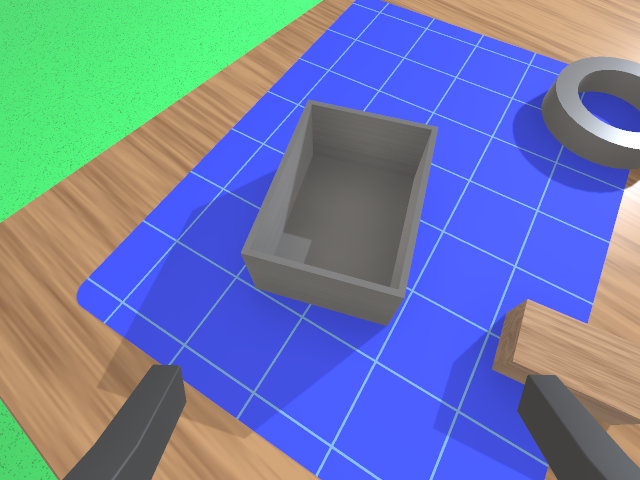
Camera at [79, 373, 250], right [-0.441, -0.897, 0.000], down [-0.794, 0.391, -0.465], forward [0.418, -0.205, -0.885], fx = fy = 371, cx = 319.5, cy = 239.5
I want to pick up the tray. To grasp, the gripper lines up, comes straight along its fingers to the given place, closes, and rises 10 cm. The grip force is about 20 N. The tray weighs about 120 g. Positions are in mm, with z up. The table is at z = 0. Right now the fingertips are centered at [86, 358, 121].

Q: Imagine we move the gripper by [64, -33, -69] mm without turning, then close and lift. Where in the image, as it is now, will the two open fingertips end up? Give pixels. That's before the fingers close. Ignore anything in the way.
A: [246, 266] and [434, 271]

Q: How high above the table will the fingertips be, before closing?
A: 52 mm

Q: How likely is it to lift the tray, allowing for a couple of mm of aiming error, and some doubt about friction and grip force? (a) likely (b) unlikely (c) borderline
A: b
